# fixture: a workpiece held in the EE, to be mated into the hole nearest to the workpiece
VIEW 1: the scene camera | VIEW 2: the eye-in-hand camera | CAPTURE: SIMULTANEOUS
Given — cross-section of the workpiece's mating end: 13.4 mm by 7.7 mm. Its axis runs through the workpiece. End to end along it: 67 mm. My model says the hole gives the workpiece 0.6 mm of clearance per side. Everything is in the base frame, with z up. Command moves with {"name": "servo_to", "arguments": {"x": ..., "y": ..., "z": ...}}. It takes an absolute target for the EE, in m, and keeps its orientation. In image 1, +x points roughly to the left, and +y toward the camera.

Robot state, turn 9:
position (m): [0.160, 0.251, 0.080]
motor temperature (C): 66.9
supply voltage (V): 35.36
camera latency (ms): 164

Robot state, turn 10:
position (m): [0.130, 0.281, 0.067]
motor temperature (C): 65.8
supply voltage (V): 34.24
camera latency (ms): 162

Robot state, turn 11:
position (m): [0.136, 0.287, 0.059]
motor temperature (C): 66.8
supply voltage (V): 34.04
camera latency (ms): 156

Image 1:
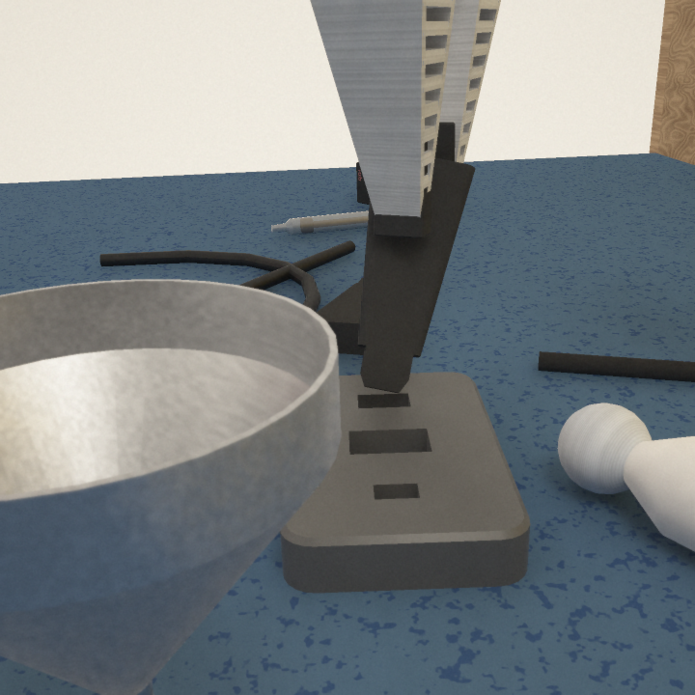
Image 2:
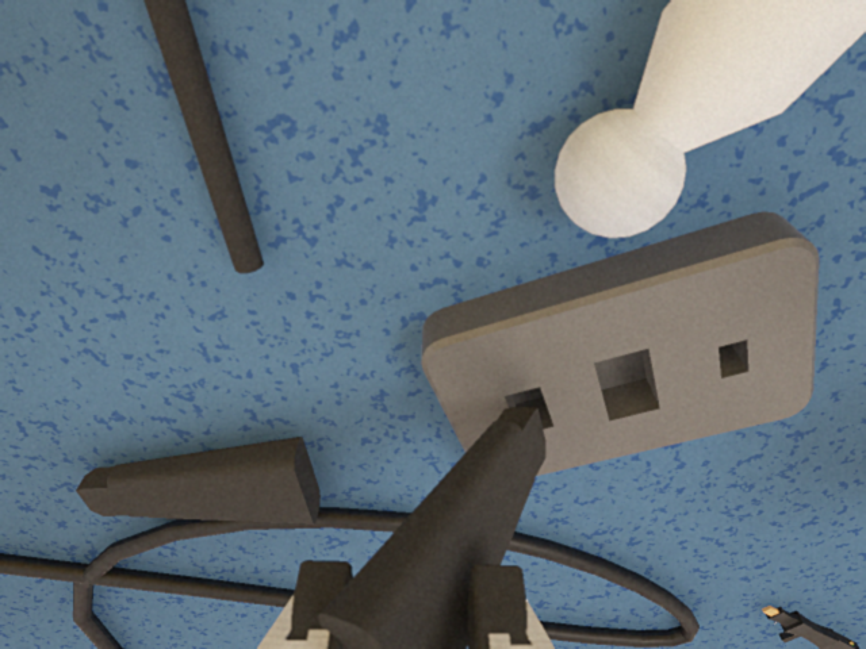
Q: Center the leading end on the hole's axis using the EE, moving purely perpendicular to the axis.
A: {"name": "servo_to", "arguments": {"x": 0.135, "y": 0.287, "z": 0.059}}

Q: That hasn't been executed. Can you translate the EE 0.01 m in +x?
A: {"name": "servo_to", "arguments": {"x": 0.146, "y": 0.287, "z": 0.059}}
